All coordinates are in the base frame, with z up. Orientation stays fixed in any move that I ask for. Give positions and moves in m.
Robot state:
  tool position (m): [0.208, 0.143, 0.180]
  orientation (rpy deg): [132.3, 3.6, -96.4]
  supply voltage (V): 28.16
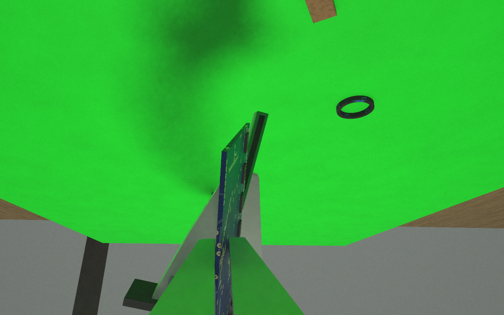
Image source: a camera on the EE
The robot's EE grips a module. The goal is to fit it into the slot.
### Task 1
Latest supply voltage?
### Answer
28.16 V
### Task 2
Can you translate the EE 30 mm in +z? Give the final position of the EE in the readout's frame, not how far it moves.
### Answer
[0.208, 0.143, 0.210]
